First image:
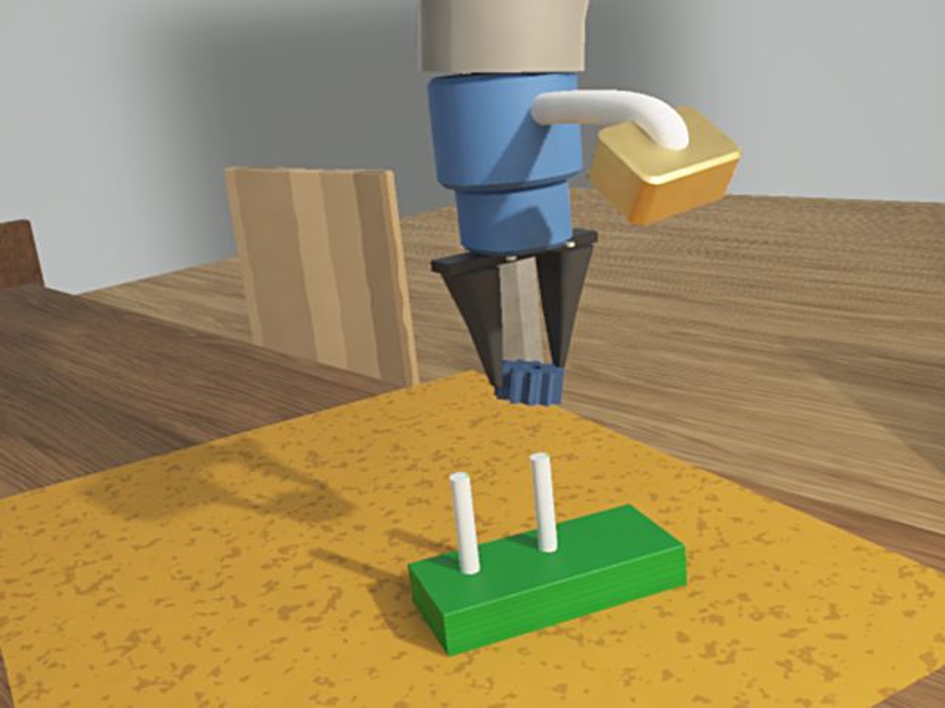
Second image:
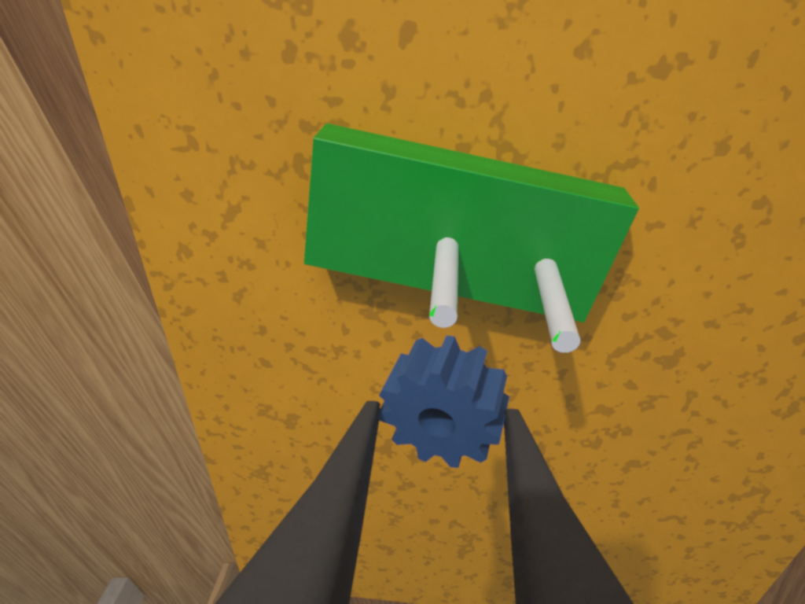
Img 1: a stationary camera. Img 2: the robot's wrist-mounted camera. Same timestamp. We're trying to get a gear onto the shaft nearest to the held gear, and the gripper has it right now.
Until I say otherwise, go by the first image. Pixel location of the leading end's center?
(527, 398)

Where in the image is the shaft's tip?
(539, 456)

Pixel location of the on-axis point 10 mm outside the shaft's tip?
(538, 439)

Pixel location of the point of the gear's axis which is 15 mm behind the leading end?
(530, 369)

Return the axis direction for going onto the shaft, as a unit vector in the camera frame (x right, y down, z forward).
[0.10, 0.95, 0.29]

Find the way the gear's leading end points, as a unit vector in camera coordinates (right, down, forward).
[-0.09, 0.98, 0.18]

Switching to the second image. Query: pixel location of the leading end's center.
(451, 383)

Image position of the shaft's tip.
(443, 316)

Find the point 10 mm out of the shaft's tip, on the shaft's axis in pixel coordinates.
(442, 333)

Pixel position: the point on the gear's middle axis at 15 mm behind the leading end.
(438, 418)

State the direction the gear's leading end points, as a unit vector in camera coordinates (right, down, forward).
[0.30, -0.52, 0.80]

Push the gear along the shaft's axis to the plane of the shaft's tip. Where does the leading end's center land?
(453, 318)

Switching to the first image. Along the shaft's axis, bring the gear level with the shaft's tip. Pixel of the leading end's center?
(533, 458)

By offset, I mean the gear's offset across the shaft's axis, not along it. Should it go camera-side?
No.

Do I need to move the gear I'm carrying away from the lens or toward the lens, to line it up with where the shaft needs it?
I need to move it away from the lens.

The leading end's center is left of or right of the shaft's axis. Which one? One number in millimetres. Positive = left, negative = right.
3.5

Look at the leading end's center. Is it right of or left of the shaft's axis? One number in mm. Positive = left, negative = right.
3.5

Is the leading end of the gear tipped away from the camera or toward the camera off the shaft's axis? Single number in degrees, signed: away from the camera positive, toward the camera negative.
-7

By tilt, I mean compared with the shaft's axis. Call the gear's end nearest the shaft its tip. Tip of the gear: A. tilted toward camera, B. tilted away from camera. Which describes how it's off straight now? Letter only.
A

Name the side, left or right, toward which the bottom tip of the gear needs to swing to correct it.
right

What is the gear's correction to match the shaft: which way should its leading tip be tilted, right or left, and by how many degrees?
Right, 11 degrees
